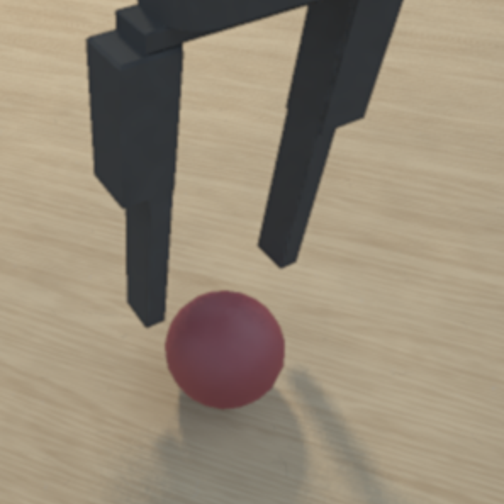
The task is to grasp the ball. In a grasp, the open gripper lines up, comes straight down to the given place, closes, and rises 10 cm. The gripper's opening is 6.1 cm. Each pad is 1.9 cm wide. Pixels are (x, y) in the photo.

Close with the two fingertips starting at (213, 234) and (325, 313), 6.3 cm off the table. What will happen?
The fingers miss it, and close on air.
